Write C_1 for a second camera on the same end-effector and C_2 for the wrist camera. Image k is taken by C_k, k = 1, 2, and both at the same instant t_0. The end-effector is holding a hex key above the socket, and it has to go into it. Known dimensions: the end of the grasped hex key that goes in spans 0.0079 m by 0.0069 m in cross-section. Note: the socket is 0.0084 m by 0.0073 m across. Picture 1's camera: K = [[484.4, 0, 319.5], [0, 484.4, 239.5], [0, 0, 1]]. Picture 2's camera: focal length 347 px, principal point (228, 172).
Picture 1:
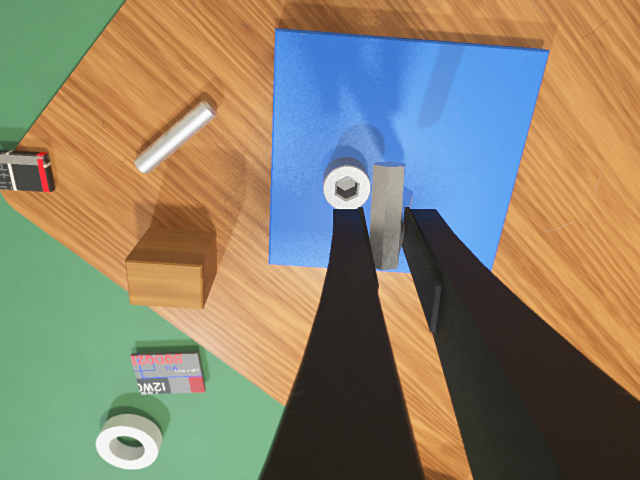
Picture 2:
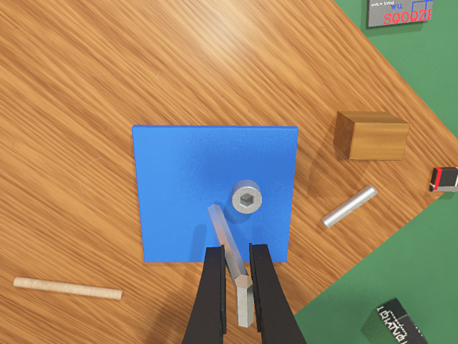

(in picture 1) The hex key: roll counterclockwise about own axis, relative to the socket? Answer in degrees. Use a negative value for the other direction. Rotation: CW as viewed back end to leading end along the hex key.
4
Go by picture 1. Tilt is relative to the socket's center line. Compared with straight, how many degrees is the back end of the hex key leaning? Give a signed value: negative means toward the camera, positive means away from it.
-12°
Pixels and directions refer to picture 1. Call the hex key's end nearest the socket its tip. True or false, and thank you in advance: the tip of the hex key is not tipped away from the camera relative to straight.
False
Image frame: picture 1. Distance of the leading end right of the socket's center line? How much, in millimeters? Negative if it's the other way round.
18
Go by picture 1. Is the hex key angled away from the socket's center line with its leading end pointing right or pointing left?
right
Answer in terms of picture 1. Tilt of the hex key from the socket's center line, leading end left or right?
right
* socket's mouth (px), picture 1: (347, 188)
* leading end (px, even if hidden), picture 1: (402, 196)
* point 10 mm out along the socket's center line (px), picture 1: (348, 199)
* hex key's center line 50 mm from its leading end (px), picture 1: (387, 239)
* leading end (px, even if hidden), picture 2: (213, 209)
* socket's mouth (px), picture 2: (246, 200)
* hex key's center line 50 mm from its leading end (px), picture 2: (239, 275)
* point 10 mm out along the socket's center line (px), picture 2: (248, 209)
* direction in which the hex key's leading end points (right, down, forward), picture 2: [-0.26, -0.48, 0.84]
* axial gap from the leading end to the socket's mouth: 8 mm
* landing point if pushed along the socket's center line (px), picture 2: (214, 202)
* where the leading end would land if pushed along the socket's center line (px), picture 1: (399, 188)
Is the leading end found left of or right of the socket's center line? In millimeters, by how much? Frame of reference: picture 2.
left, 19 mm
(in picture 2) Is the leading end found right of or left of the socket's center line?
left
